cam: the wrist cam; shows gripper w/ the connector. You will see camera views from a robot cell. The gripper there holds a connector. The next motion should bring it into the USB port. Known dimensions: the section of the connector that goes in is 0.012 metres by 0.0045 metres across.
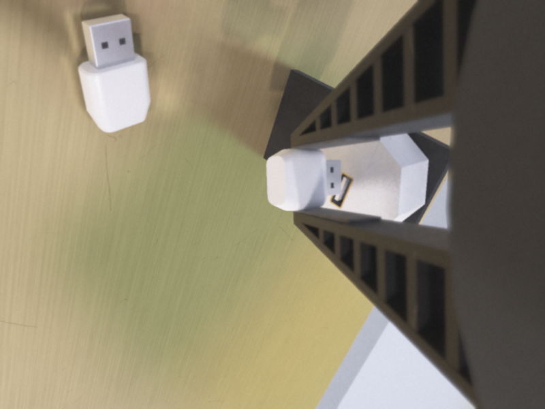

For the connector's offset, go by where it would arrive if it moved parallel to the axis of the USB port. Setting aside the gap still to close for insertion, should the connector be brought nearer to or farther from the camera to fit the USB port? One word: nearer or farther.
farther
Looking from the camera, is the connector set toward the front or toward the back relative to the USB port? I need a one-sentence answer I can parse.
It is set toward the front.
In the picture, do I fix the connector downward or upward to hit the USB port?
Fix it downward in the picture.
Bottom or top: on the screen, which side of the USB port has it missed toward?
top
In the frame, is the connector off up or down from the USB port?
up
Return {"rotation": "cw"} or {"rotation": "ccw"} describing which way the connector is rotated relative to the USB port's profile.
{"rotation": "ccw"}
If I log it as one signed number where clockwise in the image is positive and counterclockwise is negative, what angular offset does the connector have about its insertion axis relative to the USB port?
-31°
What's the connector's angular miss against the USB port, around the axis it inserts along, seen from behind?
31 degrees counterclockwise
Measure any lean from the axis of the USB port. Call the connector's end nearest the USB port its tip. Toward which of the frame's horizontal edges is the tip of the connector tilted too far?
Toward the bottom edge
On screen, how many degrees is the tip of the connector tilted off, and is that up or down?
6°, down
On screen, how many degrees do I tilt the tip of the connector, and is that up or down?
6°, up
